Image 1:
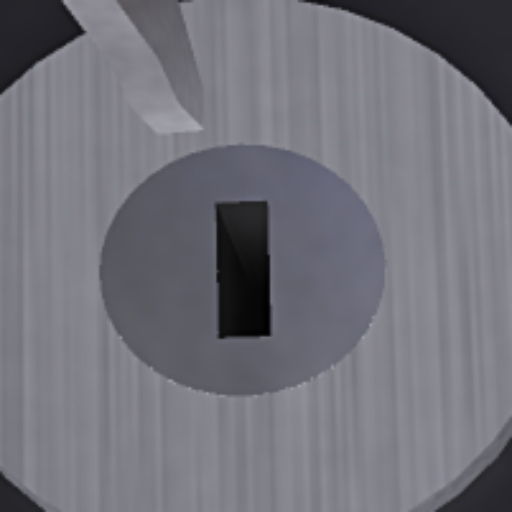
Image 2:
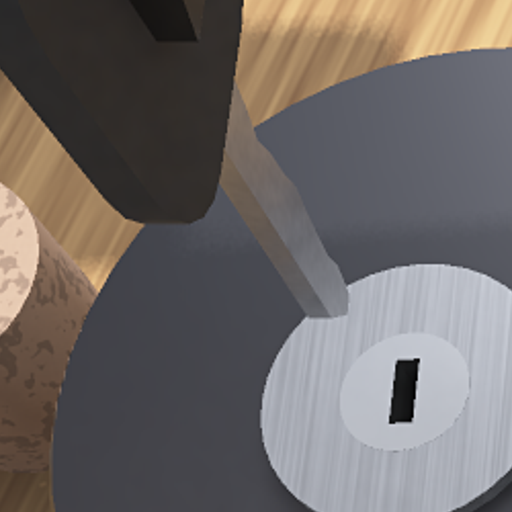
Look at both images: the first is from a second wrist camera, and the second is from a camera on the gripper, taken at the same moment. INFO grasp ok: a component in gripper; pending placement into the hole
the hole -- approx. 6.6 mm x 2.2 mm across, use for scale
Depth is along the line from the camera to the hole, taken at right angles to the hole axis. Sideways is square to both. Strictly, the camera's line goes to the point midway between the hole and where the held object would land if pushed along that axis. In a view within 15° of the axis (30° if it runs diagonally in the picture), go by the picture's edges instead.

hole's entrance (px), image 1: [243, 269]
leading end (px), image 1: [180, 111]
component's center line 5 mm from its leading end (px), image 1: [135, 37]
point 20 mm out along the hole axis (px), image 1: [135, 13]
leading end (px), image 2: [337, 304]
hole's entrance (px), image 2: [404, 391]
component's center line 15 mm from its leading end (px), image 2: [265, 189]
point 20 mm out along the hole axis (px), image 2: [300, 254]
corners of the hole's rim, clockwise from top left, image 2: [396, 360], [420, 358], [412, 422], [388, 424]
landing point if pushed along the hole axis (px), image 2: [402, 390]
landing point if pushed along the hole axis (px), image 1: [247, 271]
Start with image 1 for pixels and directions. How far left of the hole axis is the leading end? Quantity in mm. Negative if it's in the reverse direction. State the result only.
-0.1
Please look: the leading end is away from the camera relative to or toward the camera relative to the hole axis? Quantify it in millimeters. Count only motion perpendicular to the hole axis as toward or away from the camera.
0.2 mm toward
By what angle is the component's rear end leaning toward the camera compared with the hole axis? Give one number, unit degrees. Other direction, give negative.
-5
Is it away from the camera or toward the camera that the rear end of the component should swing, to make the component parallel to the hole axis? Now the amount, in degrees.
5° toward
